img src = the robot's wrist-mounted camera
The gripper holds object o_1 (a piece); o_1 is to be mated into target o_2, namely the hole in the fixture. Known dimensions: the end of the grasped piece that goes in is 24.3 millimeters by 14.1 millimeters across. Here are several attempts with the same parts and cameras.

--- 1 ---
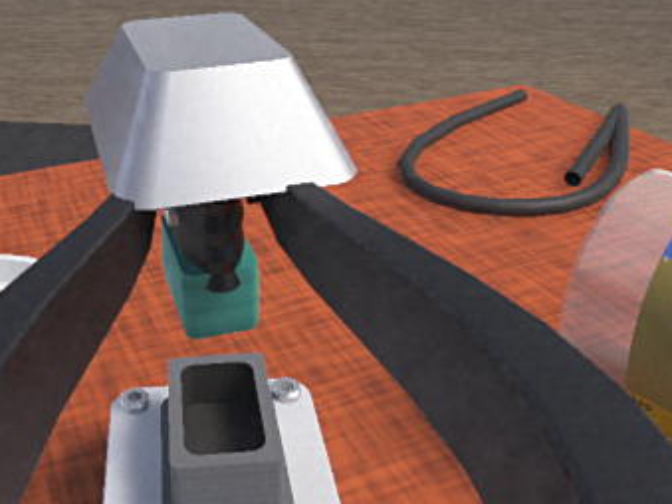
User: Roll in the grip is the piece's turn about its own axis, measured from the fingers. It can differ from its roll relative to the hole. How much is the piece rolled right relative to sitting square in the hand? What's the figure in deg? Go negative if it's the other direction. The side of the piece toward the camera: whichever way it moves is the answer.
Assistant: 10
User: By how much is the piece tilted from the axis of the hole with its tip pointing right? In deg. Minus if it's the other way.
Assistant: 0
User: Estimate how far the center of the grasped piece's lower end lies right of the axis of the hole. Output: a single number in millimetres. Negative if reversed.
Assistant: -1.7
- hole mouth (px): (220, 404)
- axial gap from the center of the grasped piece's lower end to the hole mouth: 25.3 mm

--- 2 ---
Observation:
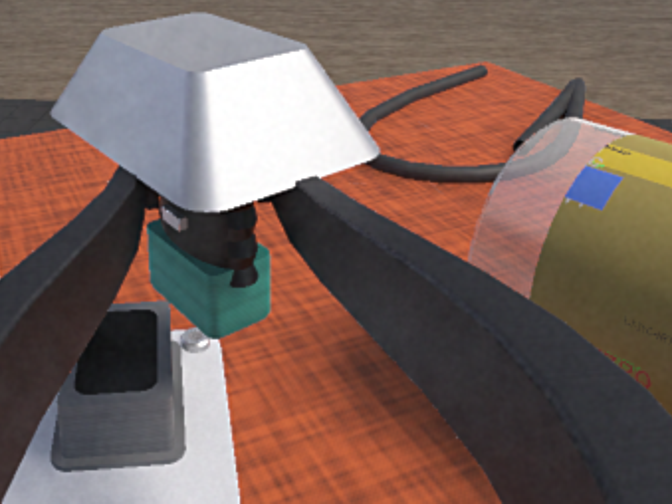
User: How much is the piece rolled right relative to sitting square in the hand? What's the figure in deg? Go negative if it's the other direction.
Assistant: 30
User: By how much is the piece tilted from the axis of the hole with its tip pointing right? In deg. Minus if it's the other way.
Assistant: 0
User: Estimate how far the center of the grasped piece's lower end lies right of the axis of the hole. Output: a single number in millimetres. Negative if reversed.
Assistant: 18.2
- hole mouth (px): (118, 348)
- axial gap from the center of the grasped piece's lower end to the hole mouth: 12.2 mm

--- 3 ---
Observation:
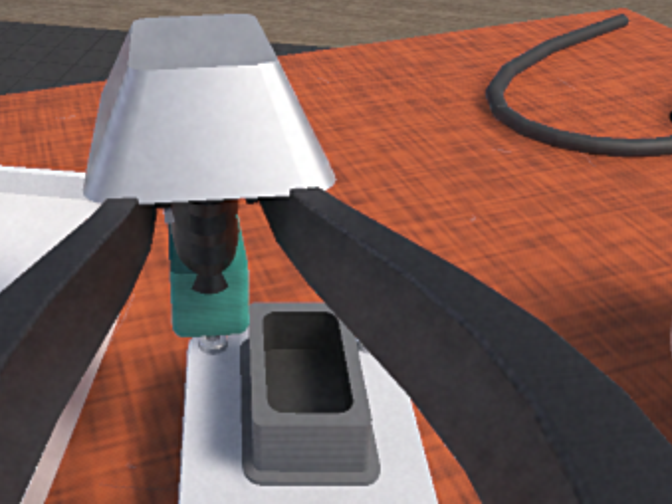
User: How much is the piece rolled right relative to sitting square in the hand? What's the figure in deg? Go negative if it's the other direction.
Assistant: 0
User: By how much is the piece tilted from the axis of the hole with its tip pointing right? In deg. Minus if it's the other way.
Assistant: 1
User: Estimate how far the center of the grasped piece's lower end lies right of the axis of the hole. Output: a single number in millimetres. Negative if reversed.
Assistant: -18.9
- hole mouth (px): (305, 358)
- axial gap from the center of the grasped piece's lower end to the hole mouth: 11.6 mm

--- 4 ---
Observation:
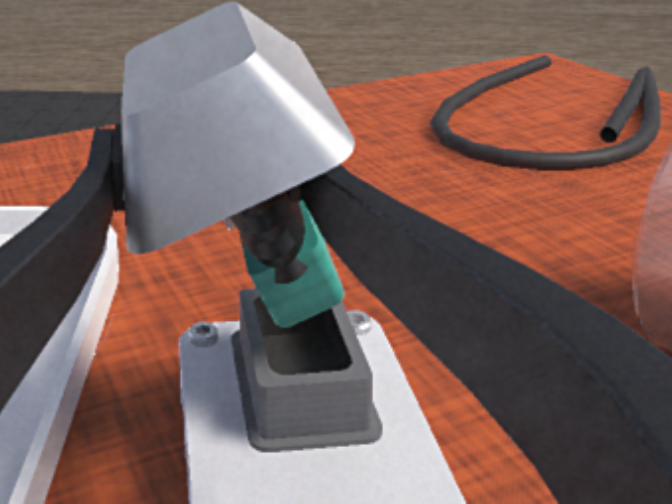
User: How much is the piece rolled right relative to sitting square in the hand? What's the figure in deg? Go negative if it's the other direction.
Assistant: 1
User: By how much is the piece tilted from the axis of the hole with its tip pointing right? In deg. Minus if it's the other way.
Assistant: 23
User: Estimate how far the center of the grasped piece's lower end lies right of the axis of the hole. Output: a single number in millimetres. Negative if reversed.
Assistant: 0.3
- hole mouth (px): (300, 329)
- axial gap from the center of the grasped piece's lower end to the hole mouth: 11.3 mm

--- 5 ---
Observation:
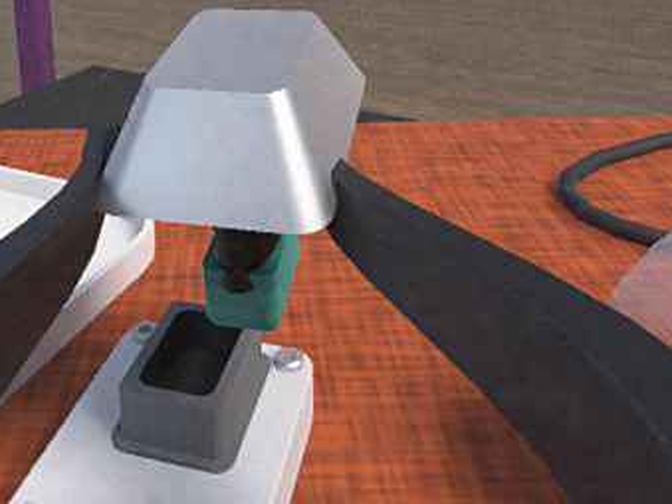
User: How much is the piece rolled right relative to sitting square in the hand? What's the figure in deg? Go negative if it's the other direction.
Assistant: -20
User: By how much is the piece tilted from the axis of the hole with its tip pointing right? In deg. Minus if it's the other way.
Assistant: 3
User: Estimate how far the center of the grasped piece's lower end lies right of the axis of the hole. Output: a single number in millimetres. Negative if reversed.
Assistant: 12.9
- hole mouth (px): (194, 349)
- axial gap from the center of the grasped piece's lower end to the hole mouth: 15.5 mm
